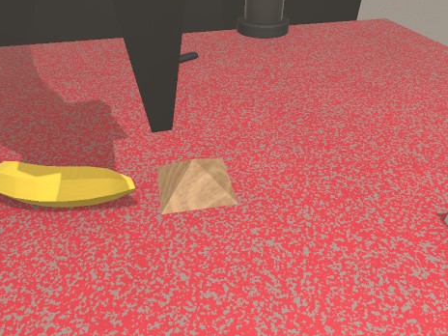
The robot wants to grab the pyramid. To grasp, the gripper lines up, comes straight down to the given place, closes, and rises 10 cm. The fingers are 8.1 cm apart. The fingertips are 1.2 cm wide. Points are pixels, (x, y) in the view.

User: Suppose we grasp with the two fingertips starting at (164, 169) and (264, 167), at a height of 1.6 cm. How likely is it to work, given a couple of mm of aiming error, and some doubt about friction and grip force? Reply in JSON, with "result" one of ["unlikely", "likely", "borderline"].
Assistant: {"result": "unlikely"}
